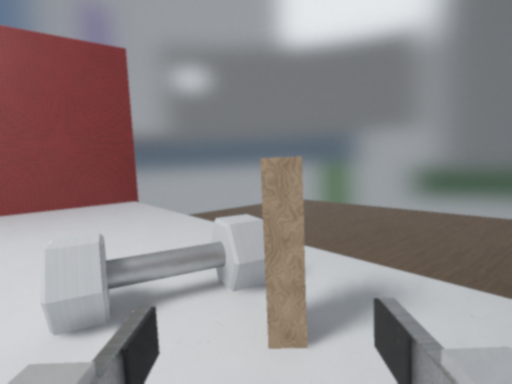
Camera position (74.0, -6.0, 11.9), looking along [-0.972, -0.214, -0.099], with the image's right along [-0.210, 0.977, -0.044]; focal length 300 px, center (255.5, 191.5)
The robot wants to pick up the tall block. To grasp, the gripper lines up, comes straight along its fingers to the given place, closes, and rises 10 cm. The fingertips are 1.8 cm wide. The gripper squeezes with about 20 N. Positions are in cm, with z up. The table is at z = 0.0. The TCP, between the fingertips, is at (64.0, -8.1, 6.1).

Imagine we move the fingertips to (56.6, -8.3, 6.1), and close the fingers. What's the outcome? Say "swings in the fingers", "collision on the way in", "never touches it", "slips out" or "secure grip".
never touches it

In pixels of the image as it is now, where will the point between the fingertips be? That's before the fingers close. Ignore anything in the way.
(284, 258)

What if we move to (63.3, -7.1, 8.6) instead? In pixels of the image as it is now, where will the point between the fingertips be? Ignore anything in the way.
(292, 252)

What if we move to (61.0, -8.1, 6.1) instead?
(277, 290)

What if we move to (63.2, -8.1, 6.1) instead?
(268, 315)

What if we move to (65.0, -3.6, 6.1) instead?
(410, 356)

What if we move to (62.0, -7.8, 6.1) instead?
(280, 301)

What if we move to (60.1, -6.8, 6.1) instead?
(307, 283)
